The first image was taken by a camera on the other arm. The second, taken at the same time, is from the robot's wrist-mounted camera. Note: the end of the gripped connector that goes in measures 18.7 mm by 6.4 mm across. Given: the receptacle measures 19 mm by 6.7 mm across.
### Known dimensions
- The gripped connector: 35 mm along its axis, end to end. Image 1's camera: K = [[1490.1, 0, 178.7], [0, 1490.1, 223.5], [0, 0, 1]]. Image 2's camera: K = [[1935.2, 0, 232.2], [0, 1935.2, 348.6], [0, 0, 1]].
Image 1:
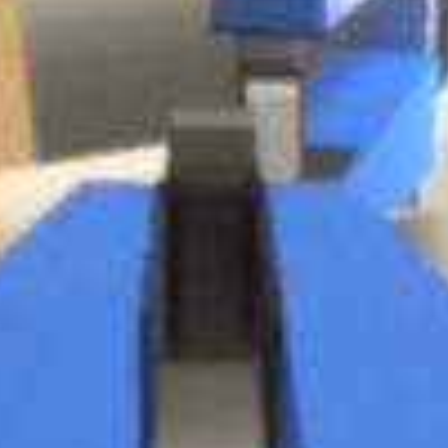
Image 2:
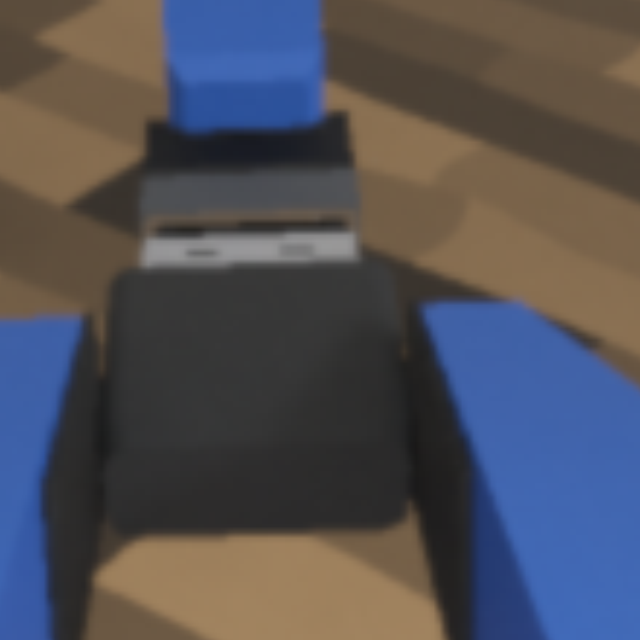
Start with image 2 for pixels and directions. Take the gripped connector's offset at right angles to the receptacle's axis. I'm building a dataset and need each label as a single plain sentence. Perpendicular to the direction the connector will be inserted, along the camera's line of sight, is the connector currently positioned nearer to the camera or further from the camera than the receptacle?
It is positioned nearer to the camera.
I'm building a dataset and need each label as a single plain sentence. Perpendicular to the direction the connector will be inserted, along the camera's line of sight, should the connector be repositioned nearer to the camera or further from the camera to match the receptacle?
It should be repositioned further from the camera.
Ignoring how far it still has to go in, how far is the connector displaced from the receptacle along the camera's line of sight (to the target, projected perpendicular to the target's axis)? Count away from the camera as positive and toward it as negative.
-7.3 mm
